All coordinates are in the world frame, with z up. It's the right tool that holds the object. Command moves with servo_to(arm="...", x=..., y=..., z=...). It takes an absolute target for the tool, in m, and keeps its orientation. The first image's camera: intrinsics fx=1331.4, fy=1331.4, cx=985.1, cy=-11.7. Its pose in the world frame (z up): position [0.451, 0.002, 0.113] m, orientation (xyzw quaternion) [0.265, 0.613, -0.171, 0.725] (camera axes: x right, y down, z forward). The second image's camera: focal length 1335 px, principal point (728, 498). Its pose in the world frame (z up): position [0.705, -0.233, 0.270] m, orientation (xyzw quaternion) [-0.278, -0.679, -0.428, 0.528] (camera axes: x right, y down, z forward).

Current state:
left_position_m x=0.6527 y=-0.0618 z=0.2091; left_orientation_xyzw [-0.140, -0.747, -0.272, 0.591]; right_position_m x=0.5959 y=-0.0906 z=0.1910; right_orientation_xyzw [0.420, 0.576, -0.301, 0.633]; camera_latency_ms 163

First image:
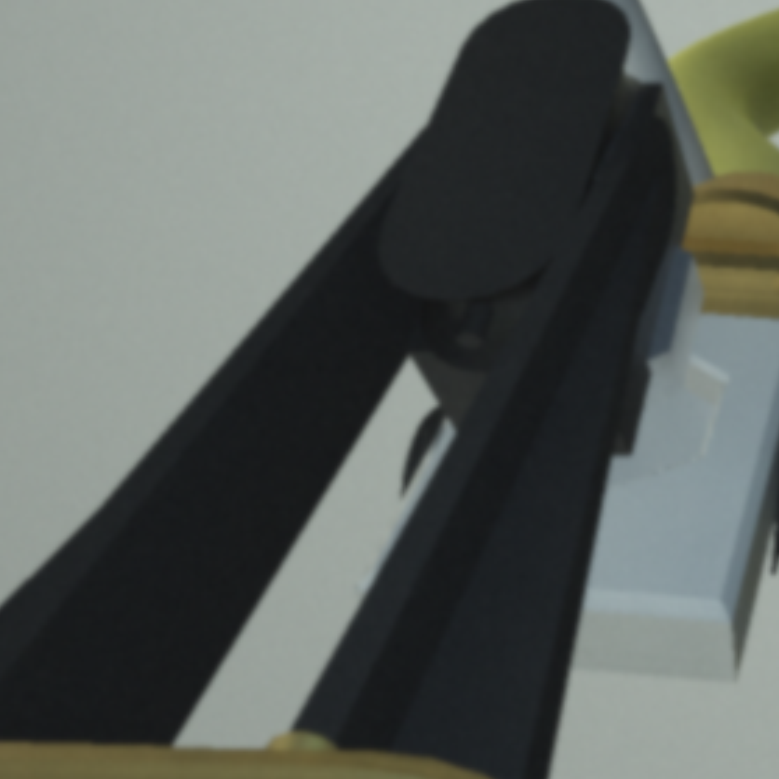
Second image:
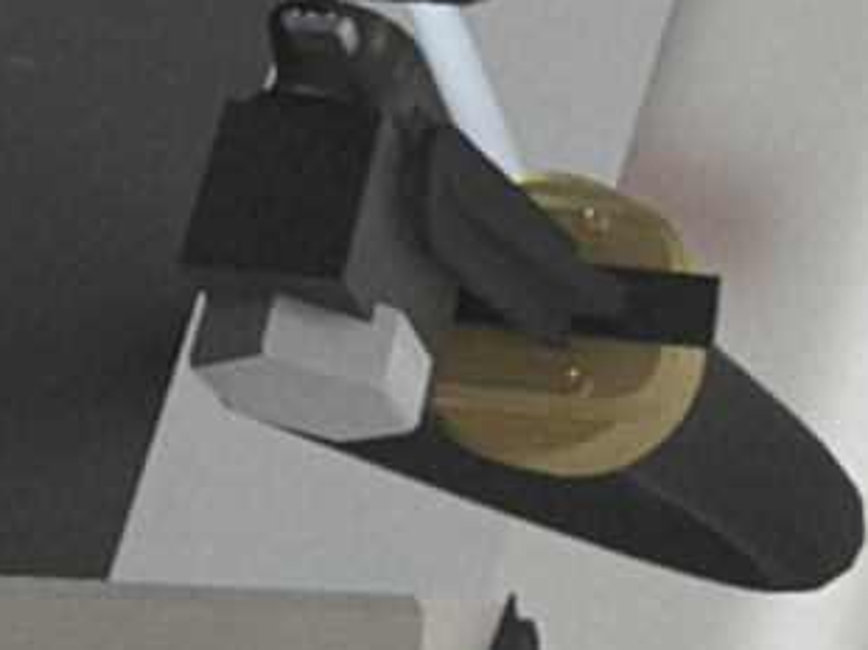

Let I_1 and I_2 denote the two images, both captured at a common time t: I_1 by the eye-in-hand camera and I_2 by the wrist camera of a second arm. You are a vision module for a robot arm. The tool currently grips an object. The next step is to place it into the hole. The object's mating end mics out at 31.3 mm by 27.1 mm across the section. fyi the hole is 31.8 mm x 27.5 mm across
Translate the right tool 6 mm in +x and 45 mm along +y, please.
servo_to(arm="right", x=0.6019, y=-0.0456, z=0.1910)
